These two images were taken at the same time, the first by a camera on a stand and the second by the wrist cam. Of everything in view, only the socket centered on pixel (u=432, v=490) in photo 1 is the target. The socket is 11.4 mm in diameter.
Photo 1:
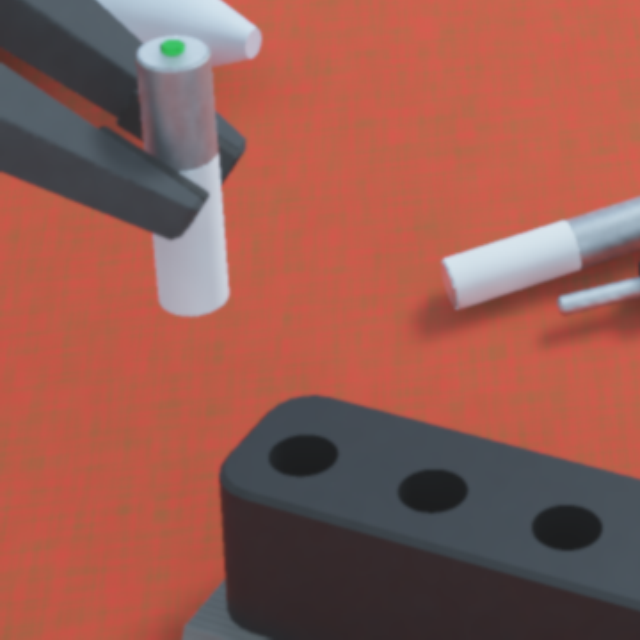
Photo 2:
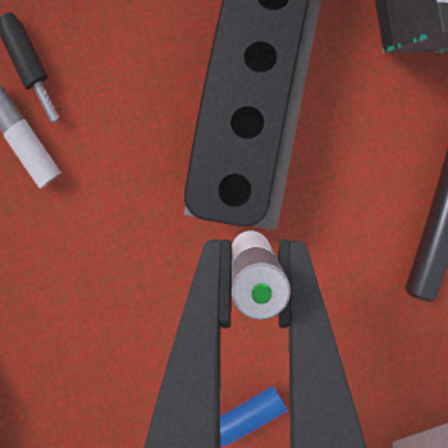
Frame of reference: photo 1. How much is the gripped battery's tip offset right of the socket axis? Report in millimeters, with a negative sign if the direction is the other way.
-36.3
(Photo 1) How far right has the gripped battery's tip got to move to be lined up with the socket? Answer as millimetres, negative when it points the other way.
+36.3
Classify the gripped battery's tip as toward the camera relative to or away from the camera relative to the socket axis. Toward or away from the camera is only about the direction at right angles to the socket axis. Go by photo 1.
Away
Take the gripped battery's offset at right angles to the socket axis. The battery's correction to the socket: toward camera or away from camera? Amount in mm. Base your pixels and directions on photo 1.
Toward camera, 11.0 mm.
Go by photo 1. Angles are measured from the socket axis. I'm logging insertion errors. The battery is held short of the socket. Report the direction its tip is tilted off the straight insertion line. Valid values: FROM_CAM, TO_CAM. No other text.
FROM_CAM
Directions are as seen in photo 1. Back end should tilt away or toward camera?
away
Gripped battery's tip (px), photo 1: [194, 297]
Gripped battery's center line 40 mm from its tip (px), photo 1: [175, 75]
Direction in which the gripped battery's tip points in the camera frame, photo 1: [-0.07, 0.86, 0.51]
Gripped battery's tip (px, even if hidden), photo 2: [250, 249]
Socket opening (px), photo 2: [247, 122]
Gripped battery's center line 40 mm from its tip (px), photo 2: [259, 286]
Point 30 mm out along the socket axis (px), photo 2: [245, 110]
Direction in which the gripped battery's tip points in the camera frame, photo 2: [-0.11, -0.21, 0.97]
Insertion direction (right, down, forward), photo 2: [-0.06, -0.22, 0.97]
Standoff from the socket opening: 32.4 mm
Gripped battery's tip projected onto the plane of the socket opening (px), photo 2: [251, 233]
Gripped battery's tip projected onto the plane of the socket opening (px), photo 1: [204, 463]
